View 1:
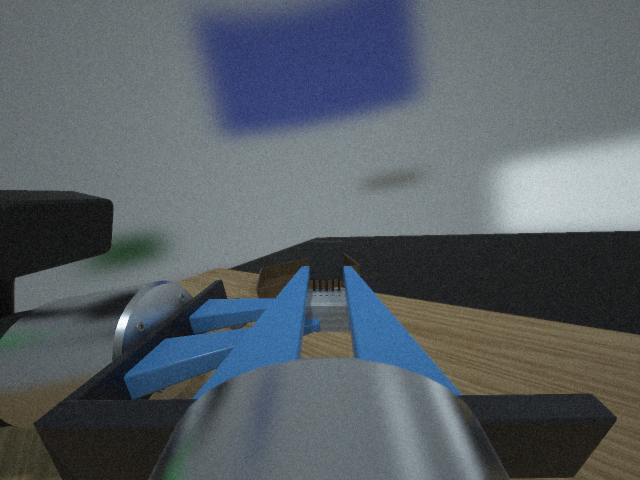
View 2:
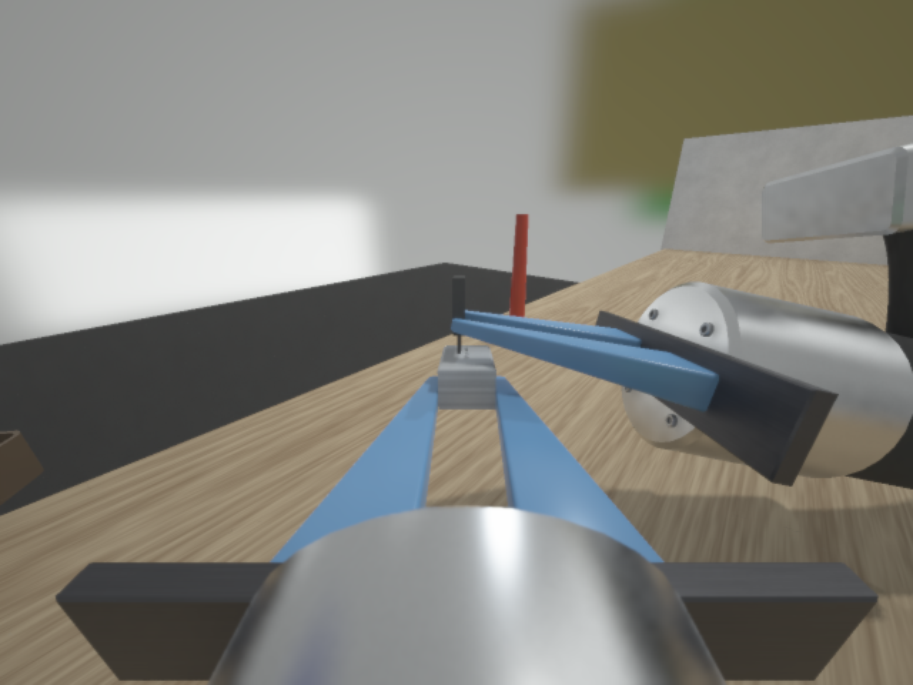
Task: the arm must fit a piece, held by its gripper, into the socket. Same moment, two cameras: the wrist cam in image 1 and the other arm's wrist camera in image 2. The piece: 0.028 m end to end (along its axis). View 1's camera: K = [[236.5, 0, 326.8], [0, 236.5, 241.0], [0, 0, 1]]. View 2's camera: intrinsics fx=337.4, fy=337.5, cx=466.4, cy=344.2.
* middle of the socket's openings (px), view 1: (326, 295)
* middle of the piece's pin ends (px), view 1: (326, 290)
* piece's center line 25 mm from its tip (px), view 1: (326, 247)
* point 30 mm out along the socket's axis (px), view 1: (326, 242)
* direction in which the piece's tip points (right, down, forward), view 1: [0.01, 0.98, 0.19]
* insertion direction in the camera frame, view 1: [0.01, 0.98, 0.19]
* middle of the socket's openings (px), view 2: (466, 352)
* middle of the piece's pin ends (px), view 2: (459, 348)
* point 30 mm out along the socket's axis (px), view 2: (466, 276)
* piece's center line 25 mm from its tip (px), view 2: (459, 285)
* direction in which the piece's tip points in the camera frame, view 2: [0.00, 0.97, 0.24]
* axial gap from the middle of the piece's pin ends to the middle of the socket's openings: 1.6 mm
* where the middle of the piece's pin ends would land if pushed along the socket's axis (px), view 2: (459, 352)
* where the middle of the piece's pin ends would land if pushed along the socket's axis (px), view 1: (326, 293)
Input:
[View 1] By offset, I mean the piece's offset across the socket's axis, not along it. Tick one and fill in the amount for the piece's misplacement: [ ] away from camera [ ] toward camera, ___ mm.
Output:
Away from camera, 2.6 mm
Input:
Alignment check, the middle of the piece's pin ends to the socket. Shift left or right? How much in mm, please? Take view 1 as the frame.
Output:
right, 0.1 mm
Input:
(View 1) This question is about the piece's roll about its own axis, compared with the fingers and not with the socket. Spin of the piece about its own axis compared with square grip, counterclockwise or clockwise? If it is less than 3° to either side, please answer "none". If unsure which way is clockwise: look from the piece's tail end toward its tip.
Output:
none
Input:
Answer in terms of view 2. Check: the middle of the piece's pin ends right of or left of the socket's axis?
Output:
left
